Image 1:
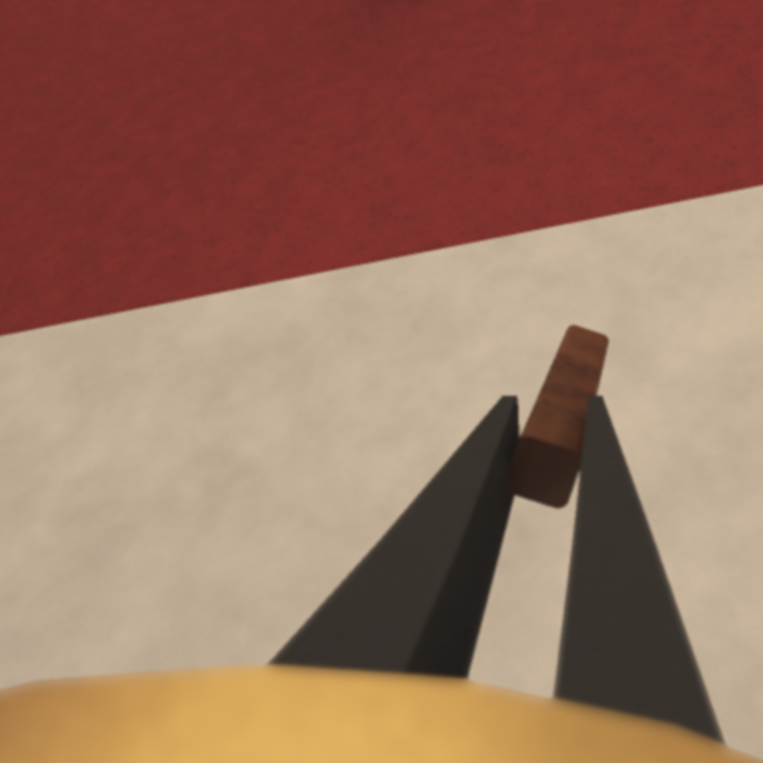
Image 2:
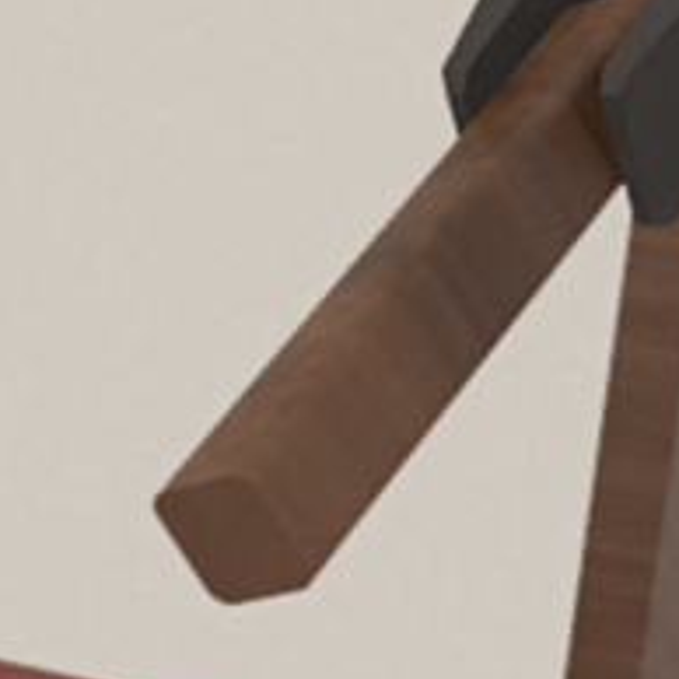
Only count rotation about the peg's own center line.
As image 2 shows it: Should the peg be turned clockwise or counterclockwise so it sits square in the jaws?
clockwise
